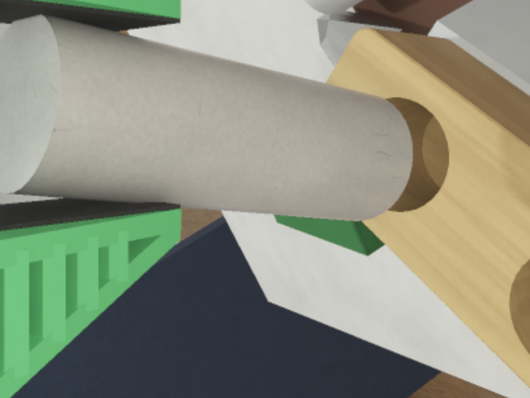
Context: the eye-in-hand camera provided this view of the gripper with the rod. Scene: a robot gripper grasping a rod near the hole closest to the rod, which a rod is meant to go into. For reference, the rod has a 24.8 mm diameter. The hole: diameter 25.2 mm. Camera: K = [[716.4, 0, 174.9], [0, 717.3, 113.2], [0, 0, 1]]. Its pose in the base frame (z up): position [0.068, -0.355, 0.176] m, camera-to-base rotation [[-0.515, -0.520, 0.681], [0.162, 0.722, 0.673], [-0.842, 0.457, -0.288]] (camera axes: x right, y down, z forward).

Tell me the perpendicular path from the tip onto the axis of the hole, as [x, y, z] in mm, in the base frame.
[4.3, 2.6, 2.1]
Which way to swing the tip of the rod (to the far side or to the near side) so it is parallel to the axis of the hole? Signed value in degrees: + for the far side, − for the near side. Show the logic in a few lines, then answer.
If it were straight, the rod would be seen about 35° from end-on
It's seen about 39° from end-on
Its rear end leans 39 - 35 = 4° to the far side, so its tip points to the near side
Answer: 4
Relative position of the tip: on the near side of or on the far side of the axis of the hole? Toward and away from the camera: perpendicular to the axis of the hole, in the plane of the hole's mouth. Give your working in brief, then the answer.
Tip at [357, 156], hole at [395, 154]
Gap along the axis ≈ 22.0 mm
Pushed straight in, it lands at [417, 152]
Its miss has a component of 22.5 px to the near side
Scale that way ≈ 4.13 px/mm
Offset = 22.5 / 4.13 = 5.4 mm
Answer: near side
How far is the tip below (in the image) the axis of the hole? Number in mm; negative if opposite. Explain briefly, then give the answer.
Tip at [357, 156], hole at [395, 154]
Gap along the axis ≈ 22.0 mm
Pushed straight in, it lands at [417, 152]
Its miss has a component of 0.4 px toward the top of the picture
Scale that way ≈ 4.62 px/mm
Offset = 0.4 / 4.62 = 0.1 mm
Answer: -0.1
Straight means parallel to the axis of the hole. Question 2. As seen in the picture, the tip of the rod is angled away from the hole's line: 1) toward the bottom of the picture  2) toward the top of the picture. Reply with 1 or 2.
1
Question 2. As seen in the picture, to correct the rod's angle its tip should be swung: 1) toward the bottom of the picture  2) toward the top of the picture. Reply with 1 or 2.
2
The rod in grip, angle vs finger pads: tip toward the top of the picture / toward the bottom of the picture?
down
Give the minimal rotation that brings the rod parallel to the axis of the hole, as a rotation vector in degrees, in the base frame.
[-5, -6, -5]
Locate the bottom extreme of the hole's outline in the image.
[400, 212]
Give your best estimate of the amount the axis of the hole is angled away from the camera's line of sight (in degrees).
32°
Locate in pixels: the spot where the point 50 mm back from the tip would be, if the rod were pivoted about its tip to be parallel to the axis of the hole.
[160, 170]
